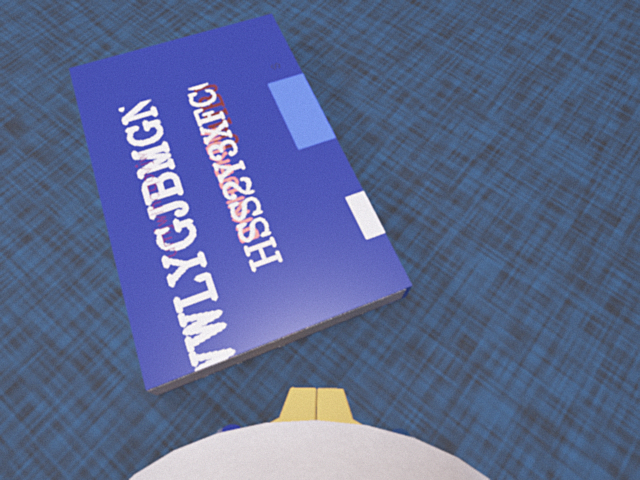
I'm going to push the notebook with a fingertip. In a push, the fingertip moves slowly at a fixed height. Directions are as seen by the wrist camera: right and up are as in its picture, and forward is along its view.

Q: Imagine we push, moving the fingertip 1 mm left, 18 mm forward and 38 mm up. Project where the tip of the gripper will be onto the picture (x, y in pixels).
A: (312, 272)

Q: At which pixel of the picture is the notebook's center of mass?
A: (224, 173)

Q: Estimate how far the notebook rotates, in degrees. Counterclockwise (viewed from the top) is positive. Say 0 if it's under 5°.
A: 7
